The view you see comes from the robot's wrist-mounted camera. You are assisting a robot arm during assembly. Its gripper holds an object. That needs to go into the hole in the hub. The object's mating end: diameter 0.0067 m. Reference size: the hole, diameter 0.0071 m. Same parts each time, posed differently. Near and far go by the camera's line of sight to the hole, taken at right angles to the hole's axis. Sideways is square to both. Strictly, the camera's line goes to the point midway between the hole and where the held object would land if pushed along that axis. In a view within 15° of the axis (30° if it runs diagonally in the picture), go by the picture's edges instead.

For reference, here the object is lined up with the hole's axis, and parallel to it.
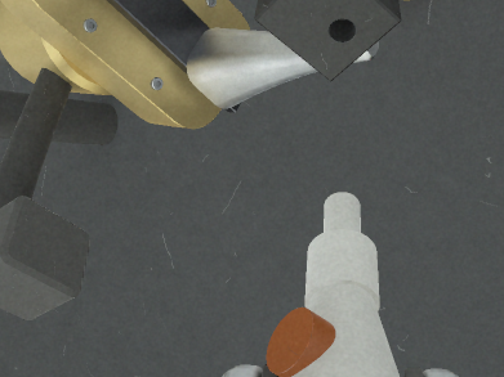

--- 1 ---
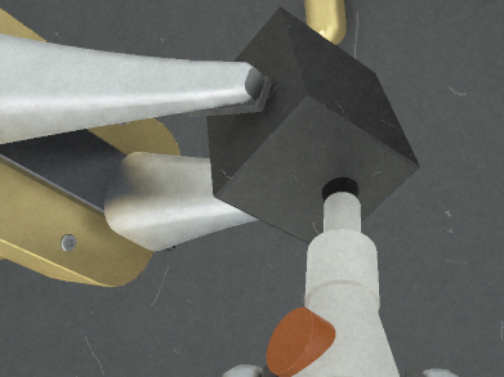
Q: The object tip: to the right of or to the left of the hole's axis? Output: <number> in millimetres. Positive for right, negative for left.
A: 0
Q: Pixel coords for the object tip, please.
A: [342, 204]
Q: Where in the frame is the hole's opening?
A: [340, 192]

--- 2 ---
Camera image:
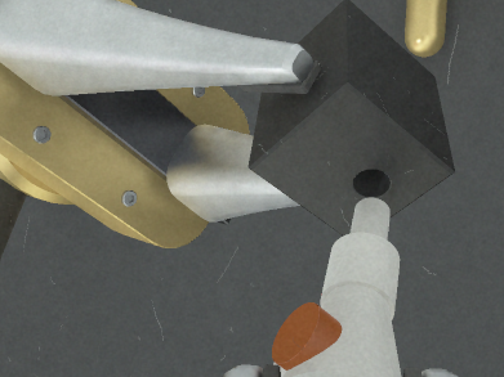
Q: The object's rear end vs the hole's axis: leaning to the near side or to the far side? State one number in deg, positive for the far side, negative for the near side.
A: -1
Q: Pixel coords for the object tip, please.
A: [372, 210]
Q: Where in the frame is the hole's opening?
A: [371, 184]

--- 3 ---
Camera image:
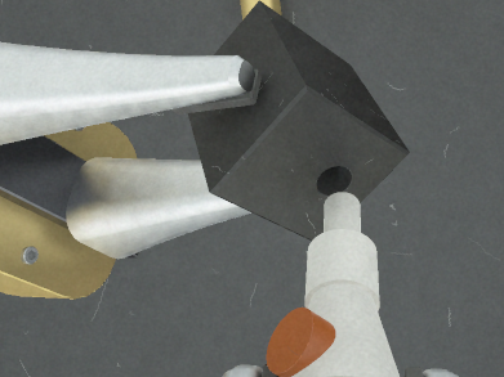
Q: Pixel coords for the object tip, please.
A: [342, 204]
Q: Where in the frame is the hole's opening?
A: [334, 181]

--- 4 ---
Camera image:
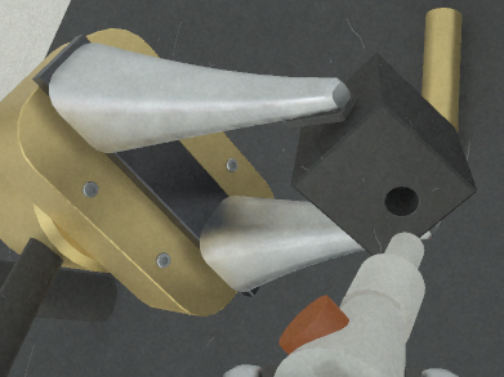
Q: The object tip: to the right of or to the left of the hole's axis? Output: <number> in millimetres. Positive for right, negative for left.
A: 0
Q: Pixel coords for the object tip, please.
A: [407, 247]
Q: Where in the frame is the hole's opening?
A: [402, 202]

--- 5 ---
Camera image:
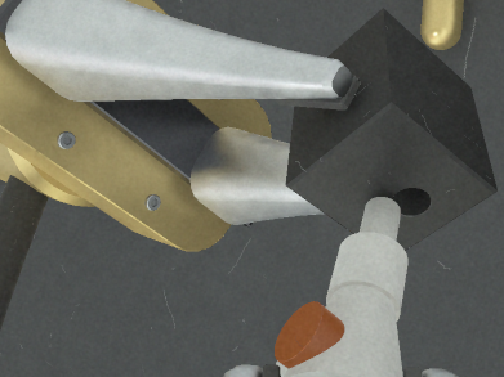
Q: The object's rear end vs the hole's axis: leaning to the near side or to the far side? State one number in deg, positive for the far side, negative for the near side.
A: -2
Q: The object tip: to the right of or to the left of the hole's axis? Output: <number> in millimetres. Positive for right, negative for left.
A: -5
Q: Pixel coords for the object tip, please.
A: [383, 209]
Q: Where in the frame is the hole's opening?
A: [411, 202]

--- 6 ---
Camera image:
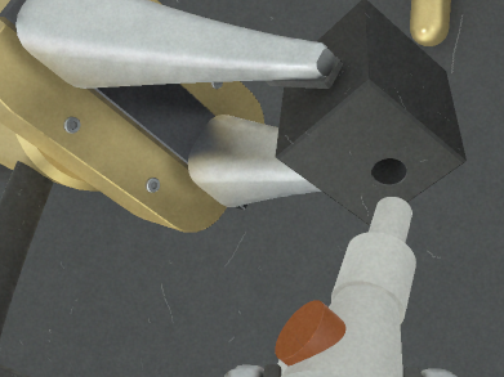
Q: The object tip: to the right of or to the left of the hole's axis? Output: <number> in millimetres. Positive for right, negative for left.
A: 0
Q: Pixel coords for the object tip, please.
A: [394, 209]
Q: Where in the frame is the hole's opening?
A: [389, 172]

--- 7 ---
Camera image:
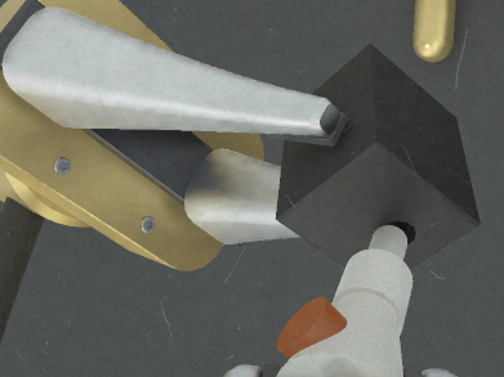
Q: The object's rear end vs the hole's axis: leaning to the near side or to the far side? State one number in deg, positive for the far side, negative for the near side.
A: -14
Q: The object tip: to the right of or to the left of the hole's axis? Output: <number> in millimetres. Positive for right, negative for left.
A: -1
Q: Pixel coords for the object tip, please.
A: [390, 239]
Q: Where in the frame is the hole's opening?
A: [397, 235]
